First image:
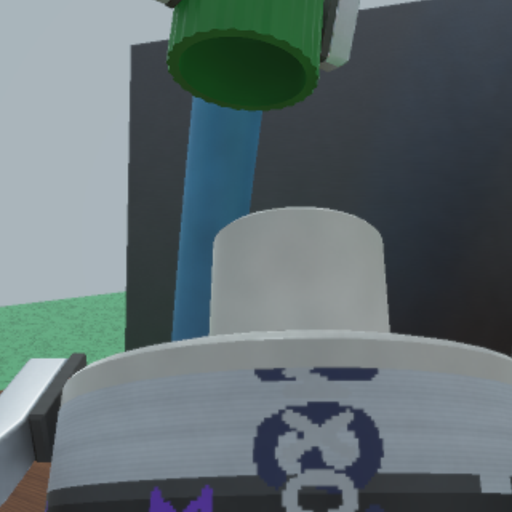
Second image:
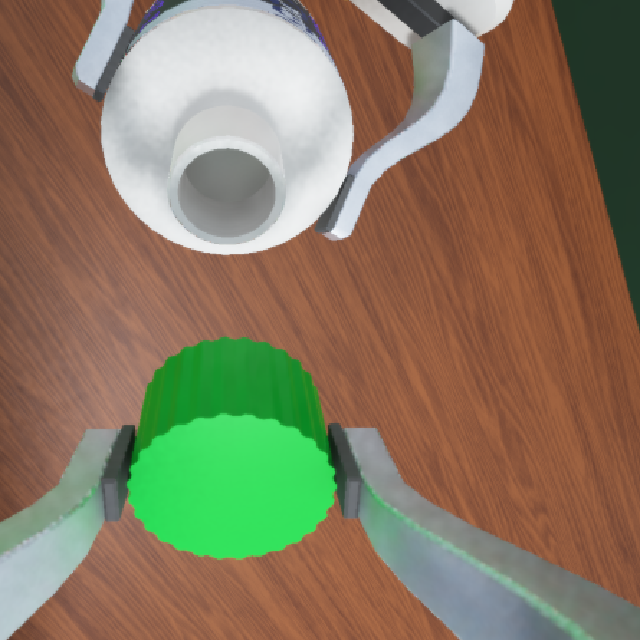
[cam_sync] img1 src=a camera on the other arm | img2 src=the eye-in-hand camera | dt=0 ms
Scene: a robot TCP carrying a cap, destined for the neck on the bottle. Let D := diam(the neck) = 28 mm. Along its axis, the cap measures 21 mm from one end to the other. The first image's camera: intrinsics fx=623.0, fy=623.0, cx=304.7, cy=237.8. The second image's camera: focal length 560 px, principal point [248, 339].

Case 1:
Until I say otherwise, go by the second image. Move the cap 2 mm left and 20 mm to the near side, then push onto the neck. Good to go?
No. Tilt the cap's rear end 9 deg to the far side, pivoting on its leading end. Then make that move, and slide it straight on.
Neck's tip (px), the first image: [298, 244]
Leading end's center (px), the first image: [243, 74]
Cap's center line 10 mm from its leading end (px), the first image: [247, 36]
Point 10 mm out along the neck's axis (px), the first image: [297, 192]
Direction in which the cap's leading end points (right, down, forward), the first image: [-0.06, 0.96, -0.29]
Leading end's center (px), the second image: [231, 410]
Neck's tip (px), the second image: [226, 195]
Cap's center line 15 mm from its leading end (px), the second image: [232, 466]
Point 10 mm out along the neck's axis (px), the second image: [226, 217]
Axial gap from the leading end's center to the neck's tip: 49 mm
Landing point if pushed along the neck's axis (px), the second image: [232, 265]
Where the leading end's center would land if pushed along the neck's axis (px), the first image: [237, 280]
